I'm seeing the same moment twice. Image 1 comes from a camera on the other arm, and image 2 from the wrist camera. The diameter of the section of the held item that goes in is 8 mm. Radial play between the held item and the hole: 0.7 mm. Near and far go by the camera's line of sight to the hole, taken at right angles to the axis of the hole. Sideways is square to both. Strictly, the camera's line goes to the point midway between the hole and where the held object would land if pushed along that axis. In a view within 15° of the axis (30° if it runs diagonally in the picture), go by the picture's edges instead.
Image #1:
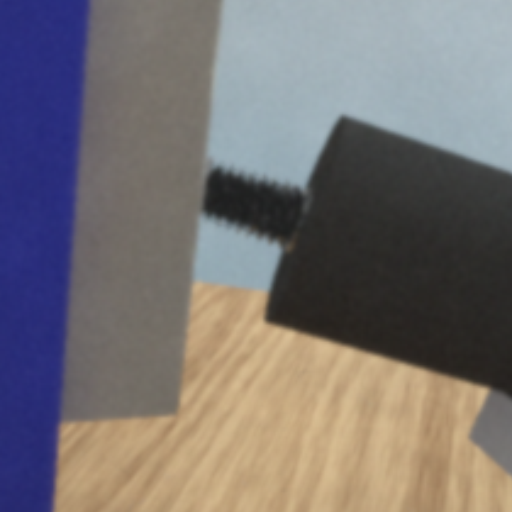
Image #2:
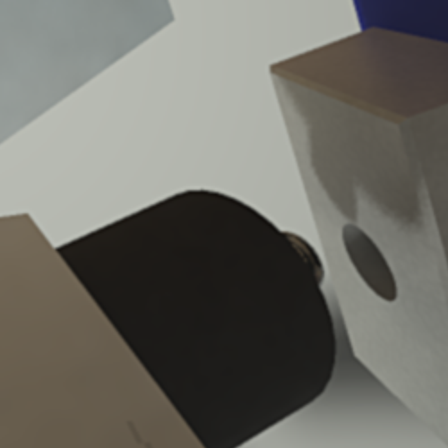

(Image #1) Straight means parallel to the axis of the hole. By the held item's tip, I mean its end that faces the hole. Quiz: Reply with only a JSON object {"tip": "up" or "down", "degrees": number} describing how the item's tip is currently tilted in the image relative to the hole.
{"tip": "up", "degrees": 18}

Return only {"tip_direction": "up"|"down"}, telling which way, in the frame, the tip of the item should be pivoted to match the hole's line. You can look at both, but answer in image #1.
{"tip_direction": "down"}

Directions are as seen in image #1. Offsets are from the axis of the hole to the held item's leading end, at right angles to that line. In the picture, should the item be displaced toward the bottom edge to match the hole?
No

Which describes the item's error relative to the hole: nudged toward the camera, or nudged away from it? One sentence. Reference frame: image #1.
It's nudged away from the camera.

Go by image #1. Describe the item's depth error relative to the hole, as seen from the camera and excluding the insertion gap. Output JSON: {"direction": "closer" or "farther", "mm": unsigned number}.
{"direction": "farther", "mm": 2.9}

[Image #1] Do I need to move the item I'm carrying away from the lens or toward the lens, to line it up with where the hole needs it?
I need to move it toward the lens.

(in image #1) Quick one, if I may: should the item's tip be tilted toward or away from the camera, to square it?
Toward

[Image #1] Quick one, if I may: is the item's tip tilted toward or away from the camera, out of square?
Away

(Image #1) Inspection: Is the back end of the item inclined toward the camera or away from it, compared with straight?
The back end is inclined 26° toward the camera.
